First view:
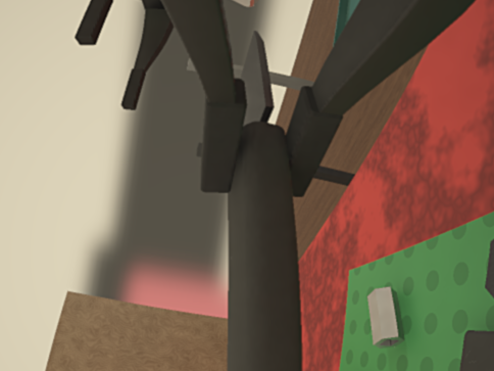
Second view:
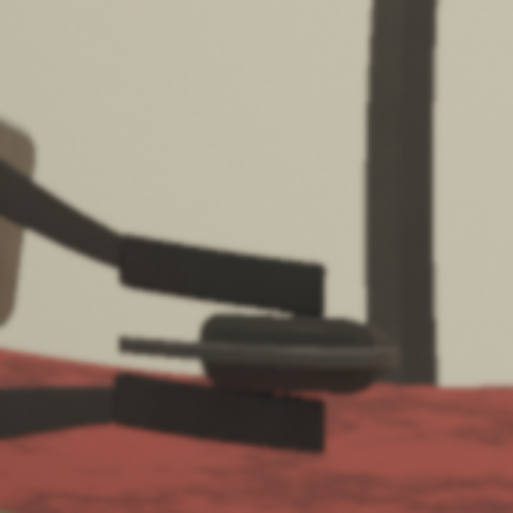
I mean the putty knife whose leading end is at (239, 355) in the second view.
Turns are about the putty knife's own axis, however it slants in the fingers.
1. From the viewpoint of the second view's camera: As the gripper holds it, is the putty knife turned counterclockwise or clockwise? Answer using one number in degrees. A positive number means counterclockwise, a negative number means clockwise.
4
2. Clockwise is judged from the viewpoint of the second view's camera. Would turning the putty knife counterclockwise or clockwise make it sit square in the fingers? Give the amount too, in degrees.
clockwise, 4°
